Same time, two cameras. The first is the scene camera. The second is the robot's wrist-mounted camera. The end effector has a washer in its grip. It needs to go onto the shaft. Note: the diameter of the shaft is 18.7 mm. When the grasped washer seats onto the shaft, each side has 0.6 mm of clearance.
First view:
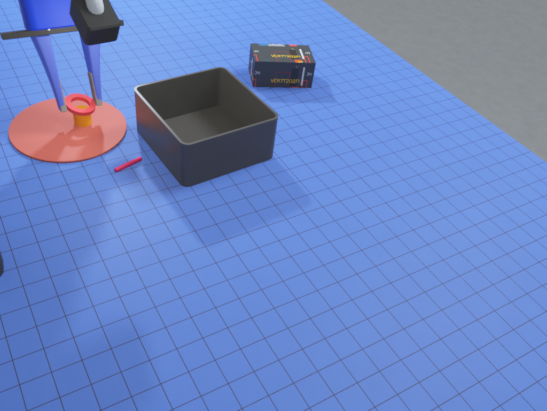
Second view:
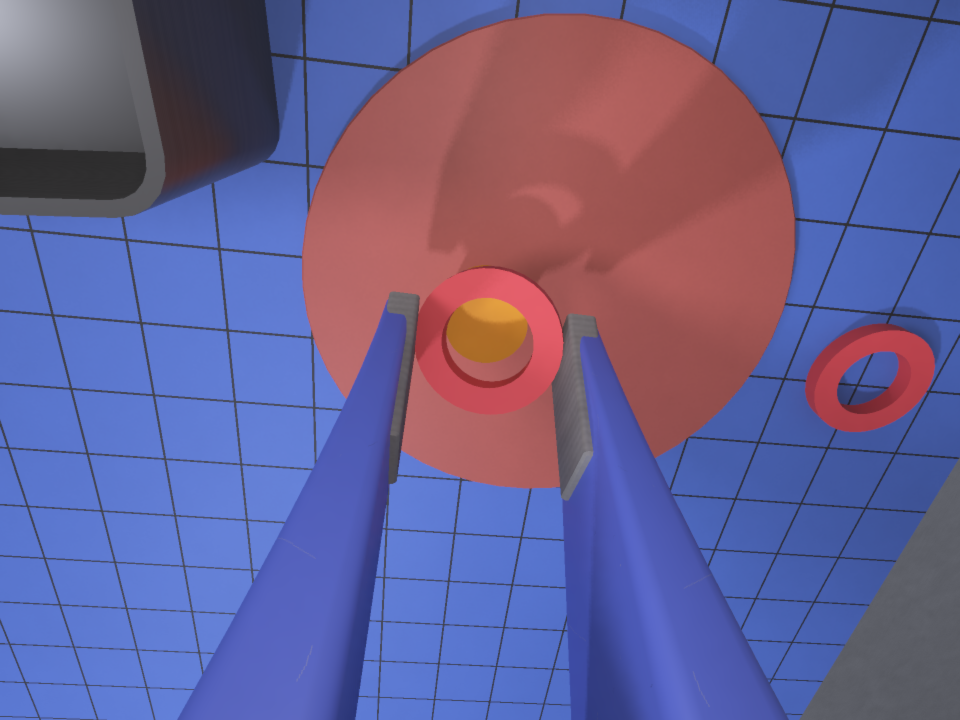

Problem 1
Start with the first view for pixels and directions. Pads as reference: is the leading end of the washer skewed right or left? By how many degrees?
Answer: Hard to tell from this view: probably between 20 degrees left and 31 degrees right. A closer look or another angle would help.
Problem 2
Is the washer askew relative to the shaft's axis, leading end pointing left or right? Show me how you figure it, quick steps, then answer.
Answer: Leading end at (79, 106)
10 mm back along its center line: (81, 99)
If it were straight, that would be at (78, 98)
The difference has a component of 2.2 px right
At about 0.97 px/mm, that's 2.2 / 0.97 = 2.3 mm
Its rear end leans asin(2.3 / 10) = 13° that way, so its leading end points left
Final answer: Left
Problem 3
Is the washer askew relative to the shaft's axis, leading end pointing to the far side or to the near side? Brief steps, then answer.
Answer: Leading end at (79, 106)
10 mm back along its center line: (81, 99)
If it were straight, that would be at (78, 98)
The difference has a component of 0.6 px to the near side
At about 0.5 px/mm, that's 0.6 / 0.5 = 1.2 mm
Its rear end leans asin(1.2 / 10) = 7° that way, so its leading end points to the far side
Final answer: Far side
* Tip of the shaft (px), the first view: (81, 110)
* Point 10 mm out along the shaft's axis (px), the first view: (80, 102)
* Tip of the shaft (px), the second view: (486, 326)
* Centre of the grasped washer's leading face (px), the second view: (490, 338)
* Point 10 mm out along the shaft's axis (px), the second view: (488, 345)
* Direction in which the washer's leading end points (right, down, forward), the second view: [0.15, -0.26, 0.95]
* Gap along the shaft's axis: 4.3 mm
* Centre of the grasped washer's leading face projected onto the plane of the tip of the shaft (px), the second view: (489, 330)
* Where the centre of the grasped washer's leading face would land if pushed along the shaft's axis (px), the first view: (80, 109)
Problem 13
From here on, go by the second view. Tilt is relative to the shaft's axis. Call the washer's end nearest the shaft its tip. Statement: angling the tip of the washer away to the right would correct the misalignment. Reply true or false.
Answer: false
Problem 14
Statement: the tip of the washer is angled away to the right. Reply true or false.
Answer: true
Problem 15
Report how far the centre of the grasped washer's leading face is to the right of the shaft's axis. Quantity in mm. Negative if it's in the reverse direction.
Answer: +0.5
